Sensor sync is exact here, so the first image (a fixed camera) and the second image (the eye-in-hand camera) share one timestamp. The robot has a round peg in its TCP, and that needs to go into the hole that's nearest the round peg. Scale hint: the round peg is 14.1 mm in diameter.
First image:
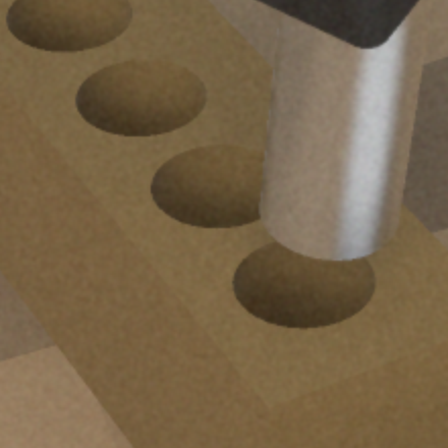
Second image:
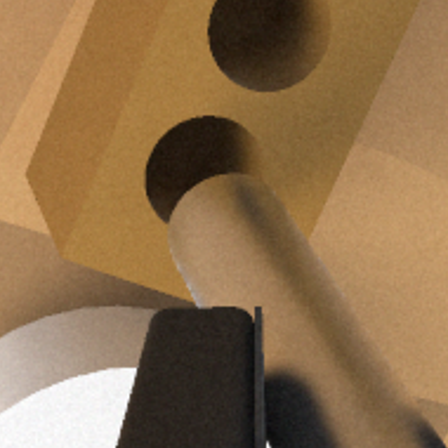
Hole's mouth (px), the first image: x=304, y=282
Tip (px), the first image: x=329, y=213
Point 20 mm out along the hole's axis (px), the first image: x=302, y=123
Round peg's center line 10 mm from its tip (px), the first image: x=339, y=134
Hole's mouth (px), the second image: x=205, y=176
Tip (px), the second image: x=227, y=229
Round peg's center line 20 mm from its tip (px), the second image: x=274, y=311
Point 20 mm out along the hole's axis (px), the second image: x=246, y=232
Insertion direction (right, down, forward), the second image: [-0.26, -0.42, 0.87]
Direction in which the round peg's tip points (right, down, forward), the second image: [-0.28, -0.51, 0.81]
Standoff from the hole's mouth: 10.3 mm
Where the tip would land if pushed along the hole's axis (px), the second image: x=206, y=201
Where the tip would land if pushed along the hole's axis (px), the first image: x=329, y=292
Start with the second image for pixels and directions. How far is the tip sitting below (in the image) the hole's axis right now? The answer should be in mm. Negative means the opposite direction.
+3.2
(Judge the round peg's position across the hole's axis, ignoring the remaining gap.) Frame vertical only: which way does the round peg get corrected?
Toward the top
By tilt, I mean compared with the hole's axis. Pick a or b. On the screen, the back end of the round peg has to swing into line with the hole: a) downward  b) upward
b
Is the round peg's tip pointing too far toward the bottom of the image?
No
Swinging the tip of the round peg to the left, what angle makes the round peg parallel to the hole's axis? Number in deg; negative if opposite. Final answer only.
-1
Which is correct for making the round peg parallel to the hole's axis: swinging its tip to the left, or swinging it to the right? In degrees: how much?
1° right
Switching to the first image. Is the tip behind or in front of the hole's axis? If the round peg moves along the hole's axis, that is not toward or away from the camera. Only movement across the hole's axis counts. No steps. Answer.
In front
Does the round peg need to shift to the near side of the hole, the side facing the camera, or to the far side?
far
